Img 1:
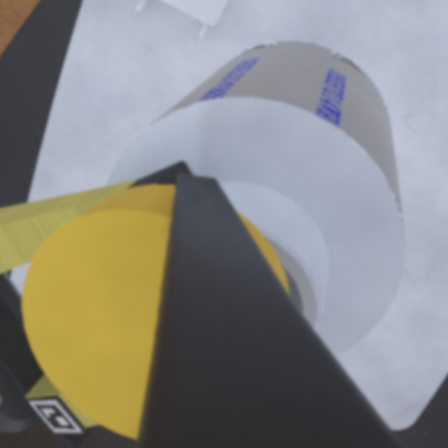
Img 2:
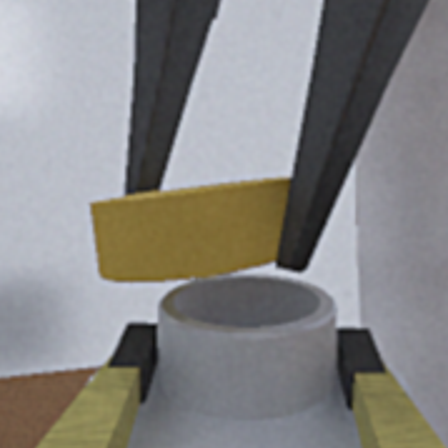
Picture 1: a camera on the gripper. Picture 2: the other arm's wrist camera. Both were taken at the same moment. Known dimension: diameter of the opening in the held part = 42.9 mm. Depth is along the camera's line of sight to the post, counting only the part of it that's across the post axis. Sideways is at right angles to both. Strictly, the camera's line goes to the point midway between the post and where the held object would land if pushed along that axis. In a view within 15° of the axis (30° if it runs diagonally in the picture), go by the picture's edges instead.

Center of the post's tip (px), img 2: x=247, y=299
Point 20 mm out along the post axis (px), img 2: x=247, y=215
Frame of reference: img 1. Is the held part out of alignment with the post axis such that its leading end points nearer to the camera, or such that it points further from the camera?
Further
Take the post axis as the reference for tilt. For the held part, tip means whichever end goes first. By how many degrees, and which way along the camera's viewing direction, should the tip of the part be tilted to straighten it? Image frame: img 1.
9° toward the camera
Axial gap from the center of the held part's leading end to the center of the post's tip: 1.04 cm
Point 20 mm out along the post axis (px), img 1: x=194, y=367
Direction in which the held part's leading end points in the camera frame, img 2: [0.13, 0.99, 0.01]
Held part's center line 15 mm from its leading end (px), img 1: x=142, y=336
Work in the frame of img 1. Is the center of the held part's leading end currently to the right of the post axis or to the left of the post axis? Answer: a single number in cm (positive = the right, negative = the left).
-0.98
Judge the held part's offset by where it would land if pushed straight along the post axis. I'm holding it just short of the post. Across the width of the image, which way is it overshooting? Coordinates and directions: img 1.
To the left.
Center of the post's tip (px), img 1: x=222, y=305
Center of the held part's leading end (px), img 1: x=170, y=299
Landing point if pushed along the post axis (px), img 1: x=186, y=271
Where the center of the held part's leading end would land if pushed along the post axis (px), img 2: x=202, y=303
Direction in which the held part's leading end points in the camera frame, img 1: [0.26, -0.11, 0.96]
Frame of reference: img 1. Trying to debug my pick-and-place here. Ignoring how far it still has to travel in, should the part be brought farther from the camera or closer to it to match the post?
Farther
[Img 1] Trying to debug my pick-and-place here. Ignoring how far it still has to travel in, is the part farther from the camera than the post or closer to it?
Closer
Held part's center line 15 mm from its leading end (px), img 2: x=194, y=193
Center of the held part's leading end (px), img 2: x=202, y=259
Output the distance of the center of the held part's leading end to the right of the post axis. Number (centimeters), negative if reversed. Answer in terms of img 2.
-1.03
